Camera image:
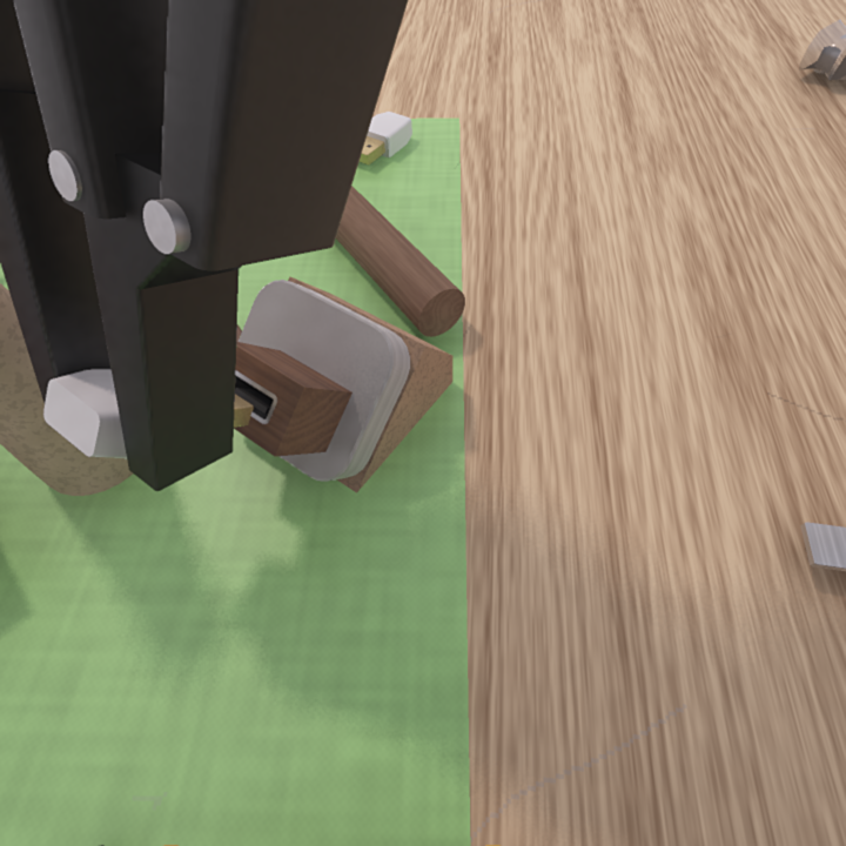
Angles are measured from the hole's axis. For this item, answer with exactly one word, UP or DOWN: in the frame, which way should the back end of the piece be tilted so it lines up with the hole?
UP
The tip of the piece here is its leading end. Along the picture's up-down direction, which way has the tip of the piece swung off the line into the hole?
Upward
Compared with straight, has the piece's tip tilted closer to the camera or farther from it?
Closer to the camera.
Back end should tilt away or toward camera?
toward
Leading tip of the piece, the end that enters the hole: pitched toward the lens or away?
Toward the lens
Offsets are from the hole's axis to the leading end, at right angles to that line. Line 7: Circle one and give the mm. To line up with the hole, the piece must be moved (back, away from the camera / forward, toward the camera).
Forward, toward the camera, 1.5 mm
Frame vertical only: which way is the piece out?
Toward the bottom
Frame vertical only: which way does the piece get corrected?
Toward the top
